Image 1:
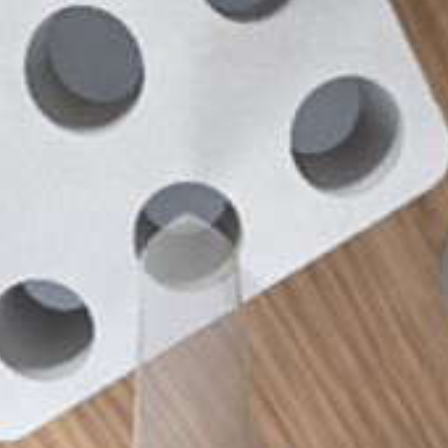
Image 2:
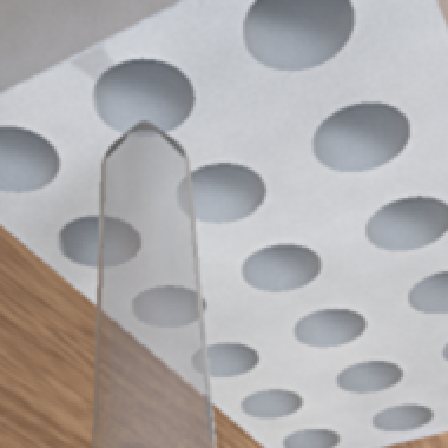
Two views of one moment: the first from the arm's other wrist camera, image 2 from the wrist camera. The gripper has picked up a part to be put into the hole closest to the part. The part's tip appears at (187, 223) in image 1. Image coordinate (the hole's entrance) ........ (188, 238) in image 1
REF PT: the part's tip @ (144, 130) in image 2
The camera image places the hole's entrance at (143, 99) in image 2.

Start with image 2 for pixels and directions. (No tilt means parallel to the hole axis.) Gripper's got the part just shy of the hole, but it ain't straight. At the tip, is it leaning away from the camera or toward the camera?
Away
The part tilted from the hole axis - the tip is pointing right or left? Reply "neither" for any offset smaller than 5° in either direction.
neither
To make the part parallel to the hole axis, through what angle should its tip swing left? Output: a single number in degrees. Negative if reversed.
-1
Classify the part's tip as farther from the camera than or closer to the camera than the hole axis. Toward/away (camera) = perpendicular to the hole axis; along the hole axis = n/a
farther
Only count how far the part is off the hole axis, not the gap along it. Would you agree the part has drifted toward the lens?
No
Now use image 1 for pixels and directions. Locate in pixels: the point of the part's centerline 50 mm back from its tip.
(192, 385)
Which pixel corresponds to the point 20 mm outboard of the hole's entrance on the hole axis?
(190, 265)
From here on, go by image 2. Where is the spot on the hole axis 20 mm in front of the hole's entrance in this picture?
(144, 171)
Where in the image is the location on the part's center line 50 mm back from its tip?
(148, 275)
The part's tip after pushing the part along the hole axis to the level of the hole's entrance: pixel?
(144, 113)
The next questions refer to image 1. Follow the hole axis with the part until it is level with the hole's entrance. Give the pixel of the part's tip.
(187, 217)
